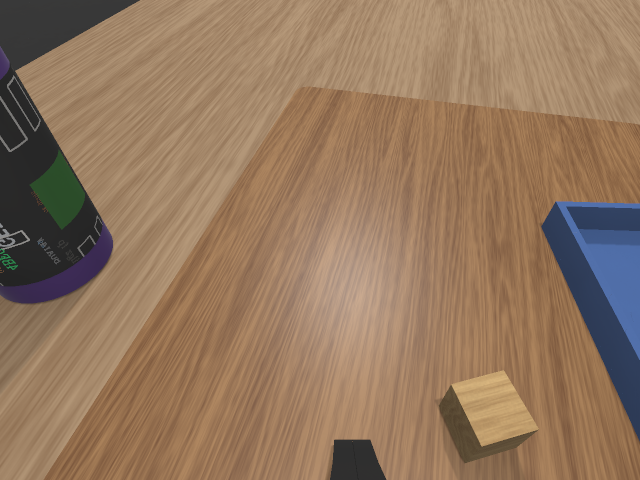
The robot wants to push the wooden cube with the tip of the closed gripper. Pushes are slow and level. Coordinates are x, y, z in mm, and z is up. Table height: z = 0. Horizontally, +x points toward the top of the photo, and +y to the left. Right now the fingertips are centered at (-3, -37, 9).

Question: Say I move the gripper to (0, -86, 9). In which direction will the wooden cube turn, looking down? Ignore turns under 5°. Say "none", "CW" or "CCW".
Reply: CCW
